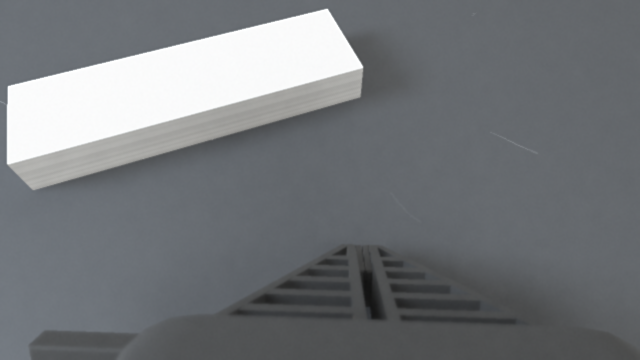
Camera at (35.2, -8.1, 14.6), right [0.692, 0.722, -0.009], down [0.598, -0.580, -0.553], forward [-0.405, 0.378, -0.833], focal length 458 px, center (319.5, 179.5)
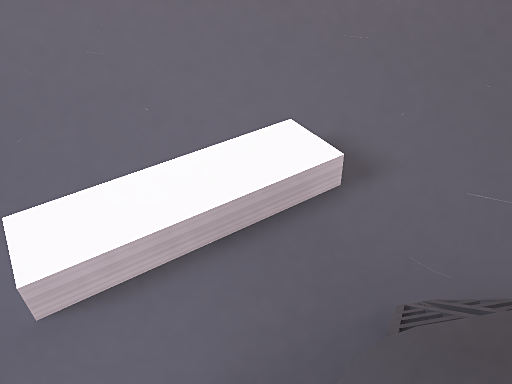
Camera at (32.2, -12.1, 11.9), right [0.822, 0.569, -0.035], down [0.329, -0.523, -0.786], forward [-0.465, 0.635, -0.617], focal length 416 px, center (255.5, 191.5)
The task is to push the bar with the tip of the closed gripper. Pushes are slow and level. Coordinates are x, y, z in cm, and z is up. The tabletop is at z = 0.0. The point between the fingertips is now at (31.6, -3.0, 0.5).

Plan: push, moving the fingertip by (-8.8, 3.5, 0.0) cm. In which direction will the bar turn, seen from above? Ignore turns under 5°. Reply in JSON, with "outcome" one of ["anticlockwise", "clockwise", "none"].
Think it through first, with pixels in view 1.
The push goes from (360, 261) to (270, 74).
In view 1, it goes mostly up.
The center of mass is at (192, 92). Projected to the push's height, it's at (194, 98).
The push's line passes right of the center of mass.
Pushing up, right of the center of mass, turns it counterclockwise.
Answer: {"outcome": "anticlockwise"}

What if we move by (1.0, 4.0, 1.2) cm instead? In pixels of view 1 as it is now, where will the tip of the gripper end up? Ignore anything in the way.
(466, 188)
